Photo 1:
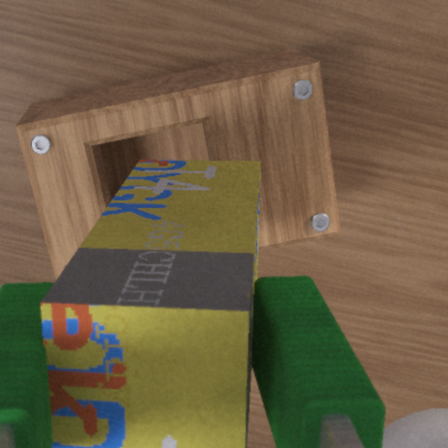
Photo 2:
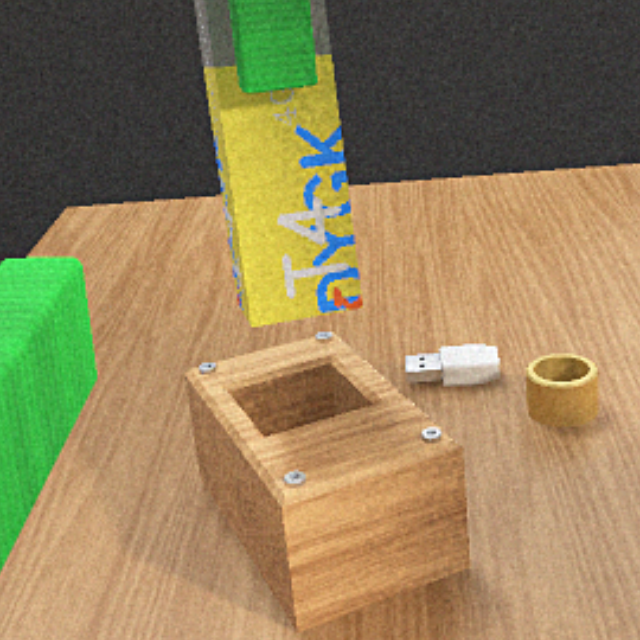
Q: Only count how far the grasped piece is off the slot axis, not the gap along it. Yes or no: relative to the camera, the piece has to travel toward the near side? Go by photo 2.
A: No
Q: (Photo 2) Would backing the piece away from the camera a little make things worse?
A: No
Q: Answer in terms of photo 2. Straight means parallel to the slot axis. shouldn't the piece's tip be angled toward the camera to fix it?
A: no
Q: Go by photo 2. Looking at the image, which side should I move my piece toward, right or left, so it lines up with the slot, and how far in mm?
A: Left, 2.2 mm
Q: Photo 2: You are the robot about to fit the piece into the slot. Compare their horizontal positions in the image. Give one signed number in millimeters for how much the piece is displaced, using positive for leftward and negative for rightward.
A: -2.2 mm
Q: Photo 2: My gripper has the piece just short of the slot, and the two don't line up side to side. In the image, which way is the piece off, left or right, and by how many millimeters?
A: Right, 2.2 mm
